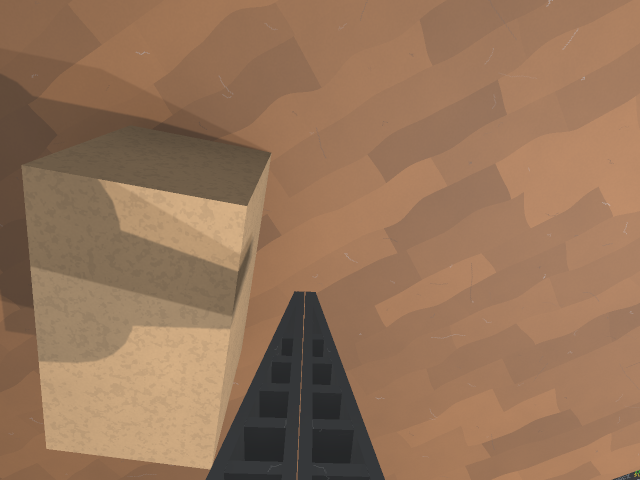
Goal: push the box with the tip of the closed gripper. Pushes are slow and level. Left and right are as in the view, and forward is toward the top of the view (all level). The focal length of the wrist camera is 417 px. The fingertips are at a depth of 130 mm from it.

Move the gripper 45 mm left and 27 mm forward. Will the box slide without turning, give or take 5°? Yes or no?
No
